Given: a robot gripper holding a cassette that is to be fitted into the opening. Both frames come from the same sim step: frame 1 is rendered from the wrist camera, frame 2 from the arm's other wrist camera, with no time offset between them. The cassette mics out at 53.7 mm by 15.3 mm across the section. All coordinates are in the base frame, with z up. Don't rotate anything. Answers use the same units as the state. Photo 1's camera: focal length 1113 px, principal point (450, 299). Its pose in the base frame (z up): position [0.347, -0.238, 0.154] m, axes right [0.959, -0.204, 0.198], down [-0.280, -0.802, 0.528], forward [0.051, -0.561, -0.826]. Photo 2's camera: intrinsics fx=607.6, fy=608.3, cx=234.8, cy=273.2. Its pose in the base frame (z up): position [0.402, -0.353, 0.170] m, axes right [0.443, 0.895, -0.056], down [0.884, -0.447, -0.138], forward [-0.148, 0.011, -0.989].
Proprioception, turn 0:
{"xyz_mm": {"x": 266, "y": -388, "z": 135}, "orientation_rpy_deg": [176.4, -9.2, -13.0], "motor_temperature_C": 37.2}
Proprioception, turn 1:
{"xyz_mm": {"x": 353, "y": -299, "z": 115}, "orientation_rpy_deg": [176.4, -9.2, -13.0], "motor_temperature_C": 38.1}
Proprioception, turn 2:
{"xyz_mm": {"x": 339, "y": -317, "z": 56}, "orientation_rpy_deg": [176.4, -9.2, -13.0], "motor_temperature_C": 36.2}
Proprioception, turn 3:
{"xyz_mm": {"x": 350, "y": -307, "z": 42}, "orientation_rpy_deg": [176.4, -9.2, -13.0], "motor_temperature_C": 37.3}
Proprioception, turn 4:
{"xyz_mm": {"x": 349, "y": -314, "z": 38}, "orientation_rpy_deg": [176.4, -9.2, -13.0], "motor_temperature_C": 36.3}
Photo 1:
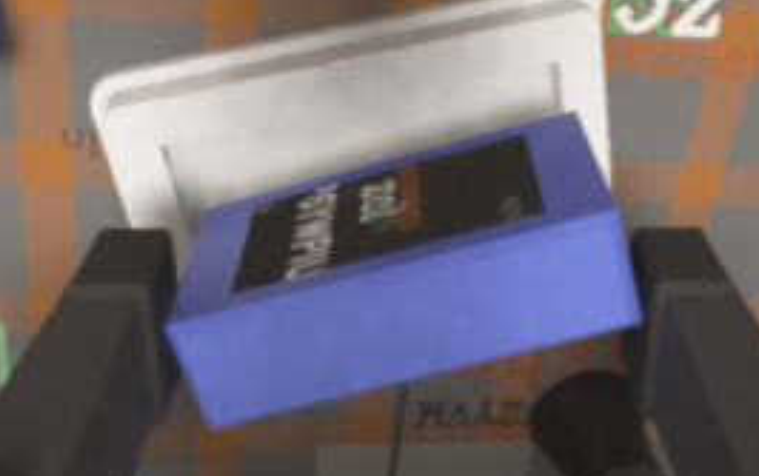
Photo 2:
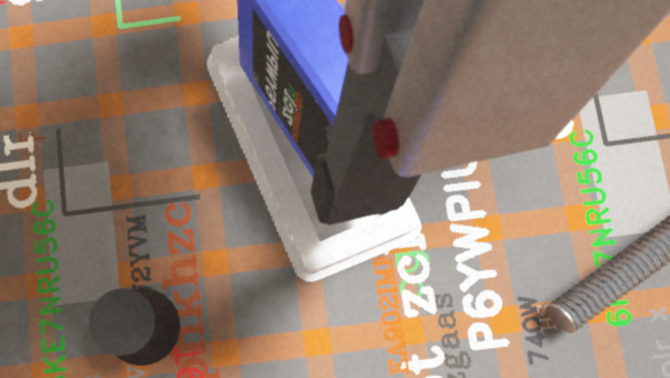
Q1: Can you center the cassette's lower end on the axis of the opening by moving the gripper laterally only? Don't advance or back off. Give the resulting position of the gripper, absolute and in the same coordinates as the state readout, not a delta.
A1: {"x": 347, "y": -312, "z": 38}
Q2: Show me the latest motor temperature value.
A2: 36.3 C
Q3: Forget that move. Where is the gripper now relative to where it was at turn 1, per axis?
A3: {"x": -4, "y": -15, "z": -77}
